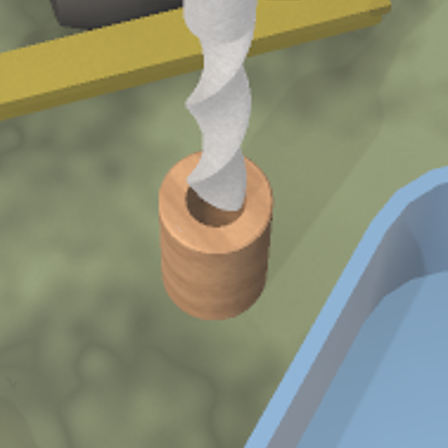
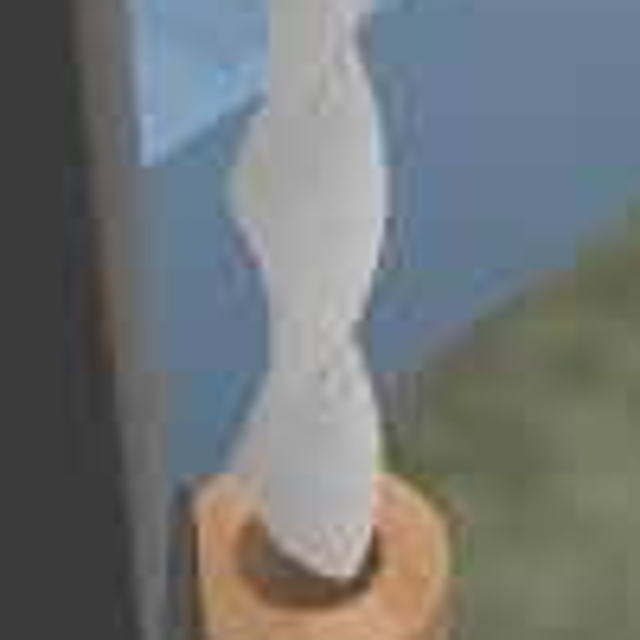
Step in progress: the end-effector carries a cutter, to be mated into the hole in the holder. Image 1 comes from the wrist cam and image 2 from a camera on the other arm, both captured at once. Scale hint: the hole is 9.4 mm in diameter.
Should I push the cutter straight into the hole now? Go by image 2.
Yes. It's lined up and straight, so guide it straight in.
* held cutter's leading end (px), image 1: (216, 193)
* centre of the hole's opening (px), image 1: (216, 199)
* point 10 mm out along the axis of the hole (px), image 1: (216, 168)
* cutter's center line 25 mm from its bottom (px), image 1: (217, 110)
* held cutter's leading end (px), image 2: (307, 532)
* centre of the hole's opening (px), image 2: (307, 554)
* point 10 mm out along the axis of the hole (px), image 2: (307, 443)
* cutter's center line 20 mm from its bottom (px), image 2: (307, 301)
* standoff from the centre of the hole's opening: 2.0 mm
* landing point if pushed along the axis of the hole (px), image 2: (307, 554)
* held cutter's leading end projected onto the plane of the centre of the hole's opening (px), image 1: (216, 199)
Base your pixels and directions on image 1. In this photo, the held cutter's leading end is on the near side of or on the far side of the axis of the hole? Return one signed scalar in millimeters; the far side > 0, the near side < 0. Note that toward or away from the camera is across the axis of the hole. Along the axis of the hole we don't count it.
0.0
